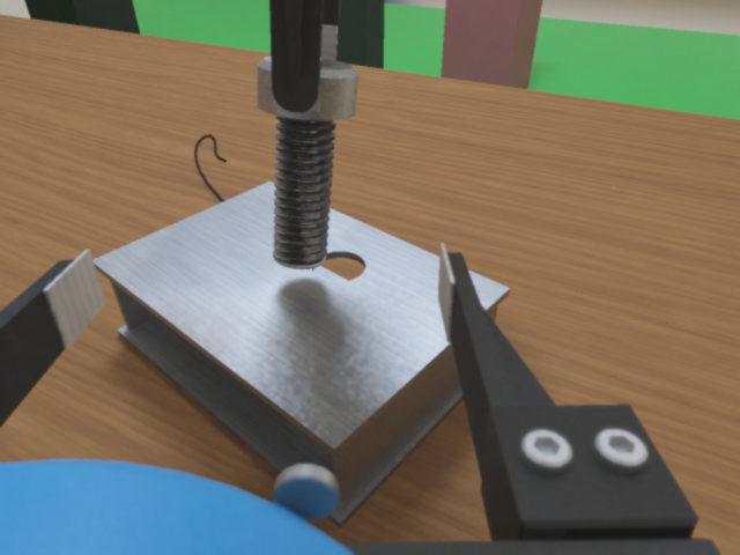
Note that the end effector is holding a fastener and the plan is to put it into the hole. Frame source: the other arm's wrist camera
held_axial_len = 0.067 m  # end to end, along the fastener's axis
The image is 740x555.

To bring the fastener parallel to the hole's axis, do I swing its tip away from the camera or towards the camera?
Away
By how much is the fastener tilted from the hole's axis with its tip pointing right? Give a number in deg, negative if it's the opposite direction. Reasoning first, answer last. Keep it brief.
Tip at (299, 258)
50 mm back along its center line: (306, 118)
If it were straight, that would be at (286, 124)
The difference has a component of 20.0 px right
At about 3.2 px/mm, that's 20.0 / 3.2 = 6.2 mm
Its rear end leans asin(6.2 / 50) = 7° that way, so its tip points left
=> -7
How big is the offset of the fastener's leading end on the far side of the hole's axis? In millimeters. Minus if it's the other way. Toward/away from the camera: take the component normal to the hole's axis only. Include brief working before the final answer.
Tip at (299, 258), hole at (338, 266)
Gap along the axis ≈ 11.8 mm
Pushed straight in, it lands at (302, 284)
Its miss has a component of 15.1 px towards the camera
Scale that way ≈ 1.52 px/mm
Offset = 15.1 / 1.52 = 9.9 mm
=> -9.9
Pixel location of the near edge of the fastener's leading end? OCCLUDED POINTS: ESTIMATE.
(300, 269)
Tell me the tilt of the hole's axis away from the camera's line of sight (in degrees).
55
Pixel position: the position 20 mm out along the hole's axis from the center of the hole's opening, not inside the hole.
(336, 222)
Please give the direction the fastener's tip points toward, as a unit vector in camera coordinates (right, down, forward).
[-0.10, 0.88, 0.47]
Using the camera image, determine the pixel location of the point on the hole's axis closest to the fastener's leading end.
(337, 240)
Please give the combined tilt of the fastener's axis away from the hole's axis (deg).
10
